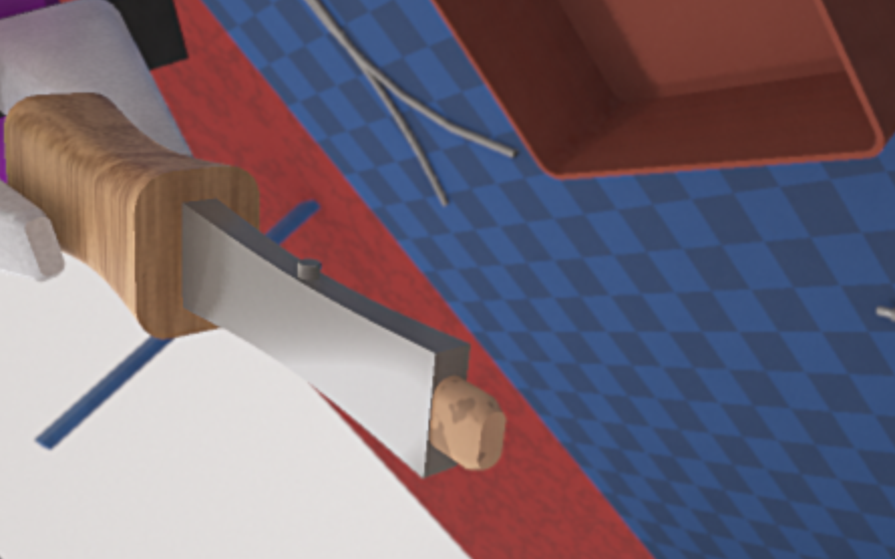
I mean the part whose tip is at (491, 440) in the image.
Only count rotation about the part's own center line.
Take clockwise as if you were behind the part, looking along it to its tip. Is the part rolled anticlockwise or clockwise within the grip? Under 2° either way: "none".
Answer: Anticlockwise
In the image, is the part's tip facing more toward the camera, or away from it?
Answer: Toward
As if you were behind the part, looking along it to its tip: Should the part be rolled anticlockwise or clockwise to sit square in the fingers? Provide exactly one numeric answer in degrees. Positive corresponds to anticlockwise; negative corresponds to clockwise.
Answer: -15
